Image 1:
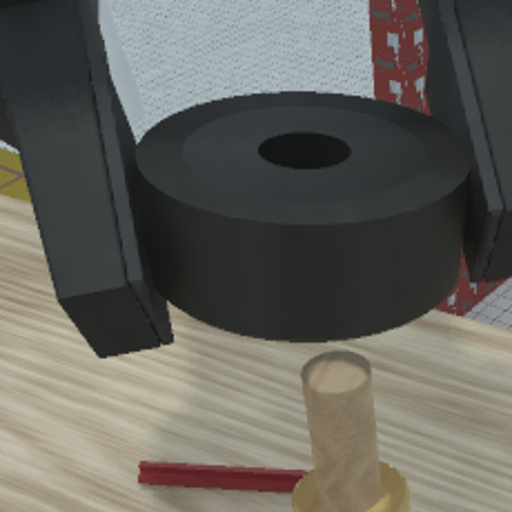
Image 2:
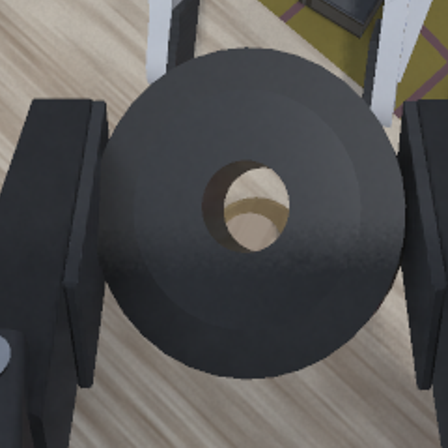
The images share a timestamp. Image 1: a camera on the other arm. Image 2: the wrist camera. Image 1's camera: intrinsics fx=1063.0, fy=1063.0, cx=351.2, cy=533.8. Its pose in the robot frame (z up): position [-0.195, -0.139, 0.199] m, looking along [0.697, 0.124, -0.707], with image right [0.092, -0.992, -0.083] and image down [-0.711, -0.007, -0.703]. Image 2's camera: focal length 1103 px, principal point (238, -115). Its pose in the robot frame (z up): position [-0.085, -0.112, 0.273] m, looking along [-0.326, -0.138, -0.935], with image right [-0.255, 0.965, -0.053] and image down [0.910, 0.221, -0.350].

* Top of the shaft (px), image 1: (335, 371)
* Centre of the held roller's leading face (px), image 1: (304, 264)
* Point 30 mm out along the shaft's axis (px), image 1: (308, 135)
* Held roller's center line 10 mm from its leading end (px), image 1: (304, 175)
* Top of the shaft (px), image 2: (249, 247)
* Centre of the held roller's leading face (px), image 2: (263, 209)
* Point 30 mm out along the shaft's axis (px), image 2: (237, 234)
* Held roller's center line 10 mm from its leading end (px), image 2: (249, 206)
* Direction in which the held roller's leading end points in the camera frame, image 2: [0.17, 0.30, 0.94]
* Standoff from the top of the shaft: 17 mm
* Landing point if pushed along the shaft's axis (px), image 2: (267, 219)
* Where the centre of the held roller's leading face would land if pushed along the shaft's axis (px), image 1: (321, 391)

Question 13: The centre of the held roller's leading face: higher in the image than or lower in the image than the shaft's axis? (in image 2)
Higher

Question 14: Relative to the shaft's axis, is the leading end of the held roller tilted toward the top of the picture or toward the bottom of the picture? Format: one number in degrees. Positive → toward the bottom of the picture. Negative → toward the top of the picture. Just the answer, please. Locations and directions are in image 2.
-2

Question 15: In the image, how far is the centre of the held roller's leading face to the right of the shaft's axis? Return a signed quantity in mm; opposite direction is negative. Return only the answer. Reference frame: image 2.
2

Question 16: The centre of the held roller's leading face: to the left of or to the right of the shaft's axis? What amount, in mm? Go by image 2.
2 mm right

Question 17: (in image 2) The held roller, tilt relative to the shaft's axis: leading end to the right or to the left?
Right
